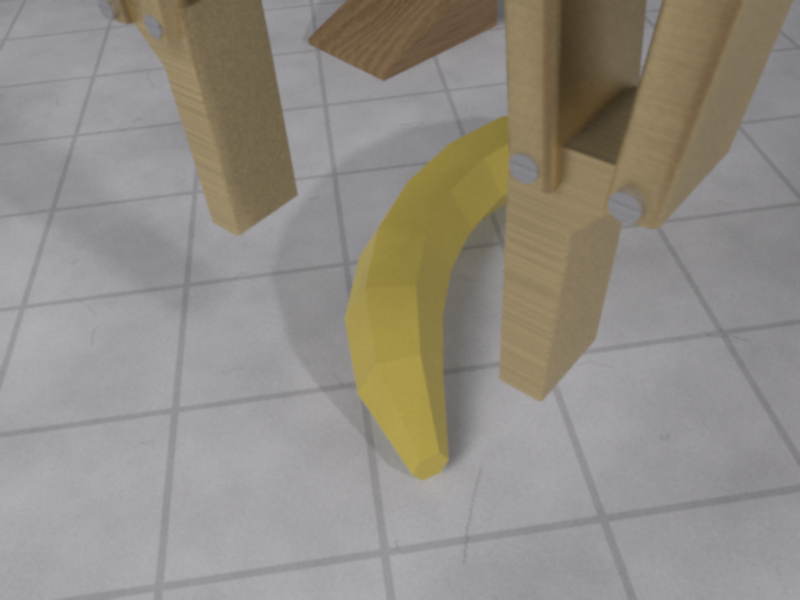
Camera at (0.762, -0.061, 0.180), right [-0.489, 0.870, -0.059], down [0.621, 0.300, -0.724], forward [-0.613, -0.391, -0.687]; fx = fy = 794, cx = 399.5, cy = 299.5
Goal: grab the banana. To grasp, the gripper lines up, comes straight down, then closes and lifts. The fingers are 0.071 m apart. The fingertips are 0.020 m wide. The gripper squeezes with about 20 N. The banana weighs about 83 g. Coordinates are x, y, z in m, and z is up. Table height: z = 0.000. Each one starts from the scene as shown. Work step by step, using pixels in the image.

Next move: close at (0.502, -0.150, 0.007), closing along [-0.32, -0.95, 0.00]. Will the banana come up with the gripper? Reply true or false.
Open fingertips: (487, 110) and (628, 177)
Their height above the table: 0.007 m
Way in: clear.
The fingers overlap it by 0.016 m from their tips.
Width at the pads: 0.027 m
Once gripped, the pads press on it about 5° from head-on.
Weight: about 83 g
Center of mass: (456, 227), 0.070 m horizontally from the middle of where it's gripped
The pads can hold that.
Answer: true

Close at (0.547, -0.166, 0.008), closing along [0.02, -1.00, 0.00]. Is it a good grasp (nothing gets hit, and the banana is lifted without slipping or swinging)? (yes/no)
Open fingertips: (380, 168) and (557, 213)
Their height above the table: 0.008 m
Way in: clear.
The fingers overlap it by 0.018 m from their tips.
Width at the pads: 0.034 m
Once gripped, the pads press on it about 5° from head-on.
Weight: about 83 g
Center of mass: (456, 227), 0.026 m horizontally from the middle of where it's gripped
The pads can hold that.
Answer: yes

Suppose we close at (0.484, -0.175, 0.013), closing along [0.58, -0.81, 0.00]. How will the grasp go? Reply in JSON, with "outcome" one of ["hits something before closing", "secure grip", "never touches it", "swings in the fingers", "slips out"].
Open fingertips: (427, 102) and (596, 84)
Their height above the table: 0.013 m
Way in: clear.
Between the pads: nothing. They close 0.014 m to the side of it.
Answer: {"outcome": "never touches it"}

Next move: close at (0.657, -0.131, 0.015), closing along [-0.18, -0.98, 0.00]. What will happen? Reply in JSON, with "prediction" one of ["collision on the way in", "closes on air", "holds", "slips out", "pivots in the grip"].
Open fingertips: (302, 368) and (515, 503)
Their height above the table: 0.015 m
Way in: clear.
The fingers overlap it by 0.006 m from their tips.
They meet a corner or a slope.
That's too steep for friction to hold.
Answer: {"prediction": "slips out"}

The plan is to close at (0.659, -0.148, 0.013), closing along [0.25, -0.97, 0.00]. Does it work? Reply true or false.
Open fingertips: (221, 396) and (474, 441)
Their height above the table: 0.013 m
Way in: clear.
The fingers overlap it by 0.006 m from their tips.
They meet a corner or a slope.
That's too steep for friction to hold.
Answer: false

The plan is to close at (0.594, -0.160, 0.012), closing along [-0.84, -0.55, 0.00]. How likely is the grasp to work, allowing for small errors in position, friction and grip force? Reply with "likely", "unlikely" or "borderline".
Open fingertips: (410, 196) and (428, 340)
Their height above the table: 0.012 m
Way in: a finger hits the banana at (429, 162).
Answer: unlikely
